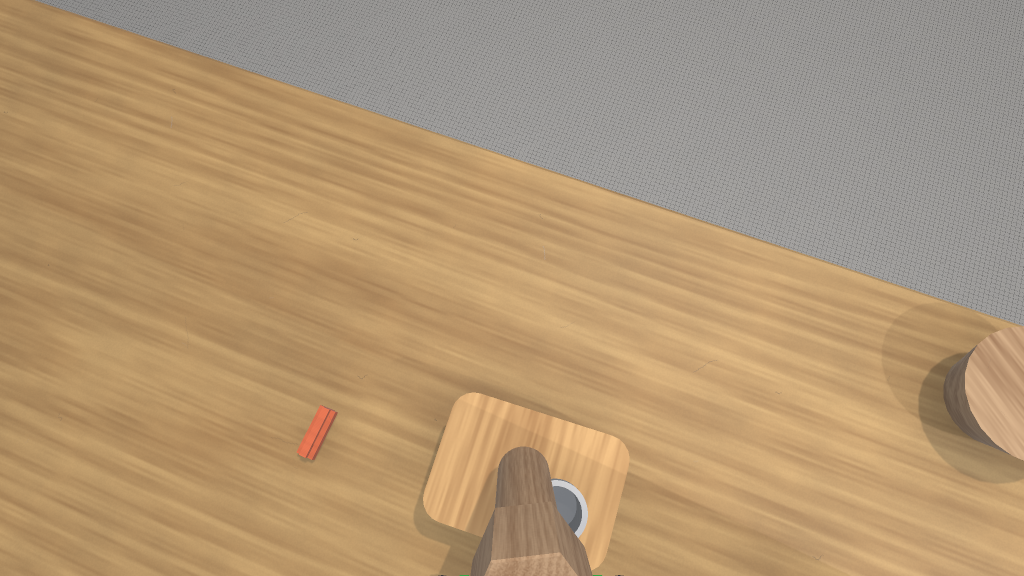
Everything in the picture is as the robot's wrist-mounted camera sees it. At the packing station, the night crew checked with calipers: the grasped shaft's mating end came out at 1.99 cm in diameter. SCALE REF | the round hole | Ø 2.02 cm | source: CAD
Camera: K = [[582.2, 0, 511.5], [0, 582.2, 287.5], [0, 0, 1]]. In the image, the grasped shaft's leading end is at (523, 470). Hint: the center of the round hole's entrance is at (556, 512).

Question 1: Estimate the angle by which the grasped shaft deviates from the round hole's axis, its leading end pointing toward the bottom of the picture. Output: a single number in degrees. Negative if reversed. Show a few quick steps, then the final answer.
Leading end at (523, 470)
50 mm back along its center line: (526, 522)
If it were straight, that would be at (520, 476)
The difference has a component of 46.0 px toward the bottom of the picture
At about 3.48 px/mm, that's 46.0 / 3.48 = 13.2 mm
Its tail end leans asin(13.2 / 50) = 15° that way, so its leading end points toward the top of the picture
Final answer: -15
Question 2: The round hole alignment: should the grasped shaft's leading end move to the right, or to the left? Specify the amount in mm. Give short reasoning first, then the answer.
Leading end at (523, 470), round hole at (556, 512)
Gap along the axis ≈ 8.6 mm
Pushed straight in, it lands at (523, 469)
Its miss has a component of 32.2 px to the left
Scale that way ≈ 2.5 px/mm
Offset = 32.2 / 2.5 = 12.9 mm
Final answer: 12.9 mm right
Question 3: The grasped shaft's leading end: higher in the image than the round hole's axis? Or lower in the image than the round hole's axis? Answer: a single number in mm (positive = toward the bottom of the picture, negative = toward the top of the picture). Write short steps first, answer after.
Leading end at (523, 470), round hole at (556, 512)
Gap along the axis ≈ 8.6 mm
Pushed straight in, it lands at (523, 469)
Its miss has a component of 43.0 px toward the top of the picture
Scale that way ≈ 2.64 px/mm
Offset = 43.0 / 2.64 = 16.3 mm
Final answer: -16.3
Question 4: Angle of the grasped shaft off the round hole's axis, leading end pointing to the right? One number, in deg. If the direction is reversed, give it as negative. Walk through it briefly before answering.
Leading end at (523, 470)
50 mm back along its center line: (526, 522)
If it were straight, that would be at (520, 476)
The difference has a component of 6.1 px to the right
At about 3.28 px/mm, that's 6.1 / 3.28 = 1.9 mm
Its tail end leans asin(1.9 / 50) = 2° that way, so its leading end points to the left
Final answer: -2
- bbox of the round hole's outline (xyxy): [531, 486, 581, 540]
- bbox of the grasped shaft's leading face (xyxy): [503, 450, 543, 490]
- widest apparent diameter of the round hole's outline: 54 px
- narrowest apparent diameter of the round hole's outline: 50 px
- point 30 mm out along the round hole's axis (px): (559, 522)
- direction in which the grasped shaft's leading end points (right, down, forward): [0.00, 0.00, 1.00]
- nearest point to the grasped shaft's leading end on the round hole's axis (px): (557, 515)
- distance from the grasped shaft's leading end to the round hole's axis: 20.7 mm
